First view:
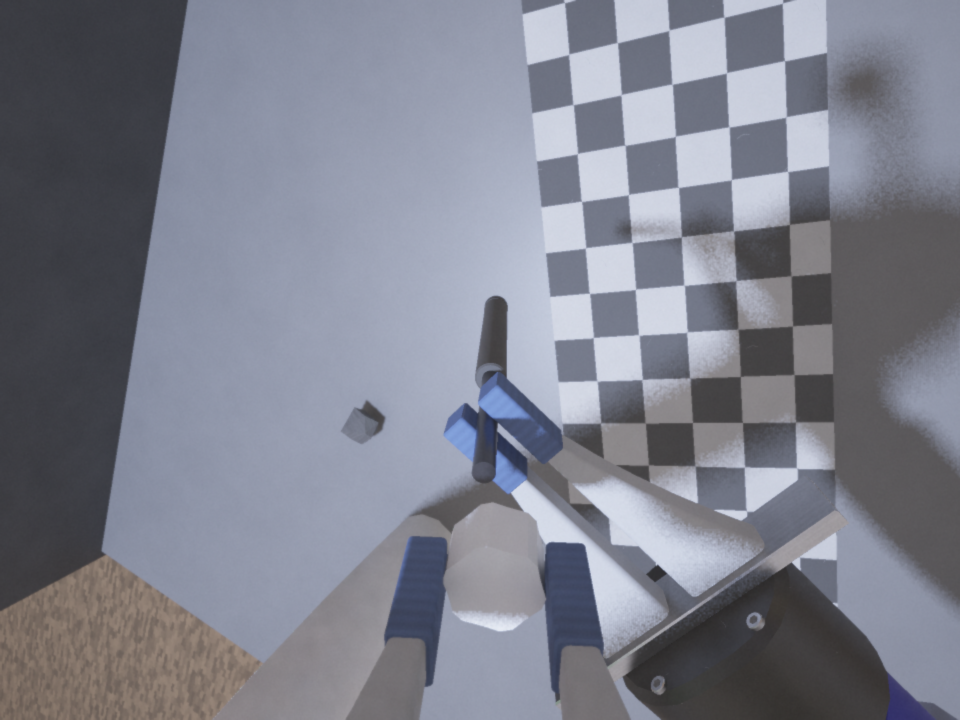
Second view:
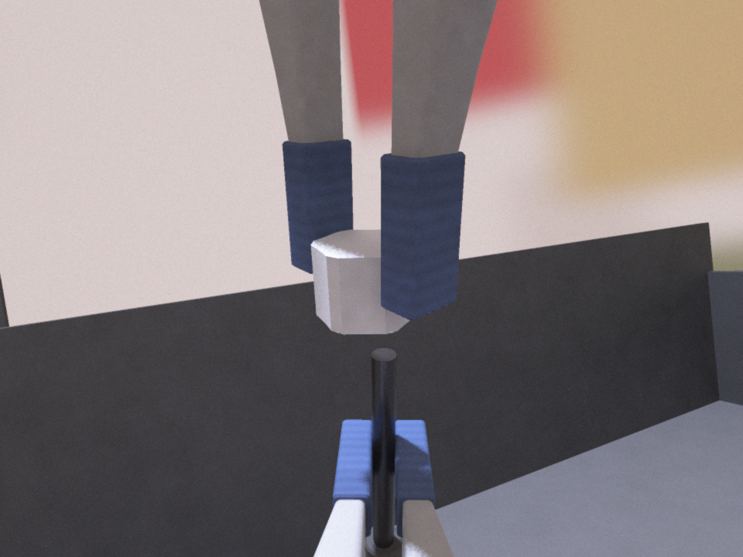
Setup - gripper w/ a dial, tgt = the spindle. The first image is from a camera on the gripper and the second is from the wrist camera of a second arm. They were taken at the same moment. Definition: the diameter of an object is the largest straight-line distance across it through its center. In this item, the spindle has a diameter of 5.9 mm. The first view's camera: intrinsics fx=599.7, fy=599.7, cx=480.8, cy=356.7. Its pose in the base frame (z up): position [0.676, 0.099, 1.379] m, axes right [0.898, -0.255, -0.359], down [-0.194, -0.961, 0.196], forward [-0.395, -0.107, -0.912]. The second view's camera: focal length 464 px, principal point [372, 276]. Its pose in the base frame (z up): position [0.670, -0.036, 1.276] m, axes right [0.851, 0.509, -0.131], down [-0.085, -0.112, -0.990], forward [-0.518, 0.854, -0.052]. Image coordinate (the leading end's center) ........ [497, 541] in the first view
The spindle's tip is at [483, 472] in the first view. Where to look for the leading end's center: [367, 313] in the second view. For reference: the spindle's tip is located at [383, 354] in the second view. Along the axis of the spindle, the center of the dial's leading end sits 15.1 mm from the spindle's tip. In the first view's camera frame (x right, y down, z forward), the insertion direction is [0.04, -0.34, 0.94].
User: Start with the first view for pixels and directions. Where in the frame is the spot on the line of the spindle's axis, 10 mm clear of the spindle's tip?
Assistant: [482, 496]
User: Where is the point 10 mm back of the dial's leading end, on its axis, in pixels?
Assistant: [495, 572]
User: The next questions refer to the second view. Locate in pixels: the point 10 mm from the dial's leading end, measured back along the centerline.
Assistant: [365, 267]
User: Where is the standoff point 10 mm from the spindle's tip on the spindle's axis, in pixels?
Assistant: [384, 316]
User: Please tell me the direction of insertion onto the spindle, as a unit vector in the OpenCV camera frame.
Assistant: [0.01, 0.93, 0.37]
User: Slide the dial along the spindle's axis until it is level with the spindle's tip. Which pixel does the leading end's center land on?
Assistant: [368, 375]
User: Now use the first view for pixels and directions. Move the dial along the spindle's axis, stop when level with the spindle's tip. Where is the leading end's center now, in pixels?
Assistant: [499, 503]
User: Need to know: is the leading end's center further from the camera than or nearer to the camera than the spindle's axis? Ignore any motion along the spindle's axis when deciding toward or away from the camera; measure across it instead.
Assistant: Further
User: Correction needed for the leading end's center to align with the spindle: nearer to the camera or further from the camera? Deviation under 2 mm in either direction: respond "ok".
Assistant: Nearer
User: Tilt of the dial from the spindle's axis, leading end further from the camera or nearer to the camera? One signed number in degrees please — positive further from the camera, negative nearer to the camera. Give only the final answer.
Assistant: 0
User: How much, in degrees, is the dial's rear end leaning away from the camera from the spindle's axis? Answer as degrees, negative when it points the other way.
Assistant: 0
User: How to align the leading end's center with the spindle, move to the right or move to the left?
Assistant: Left
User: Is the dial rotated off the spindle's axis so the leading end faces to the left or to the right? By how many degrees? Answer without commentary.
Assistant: Right, 2°
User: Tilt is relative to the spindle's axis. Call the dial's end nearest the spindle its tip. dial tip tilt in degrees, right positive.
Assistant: 2
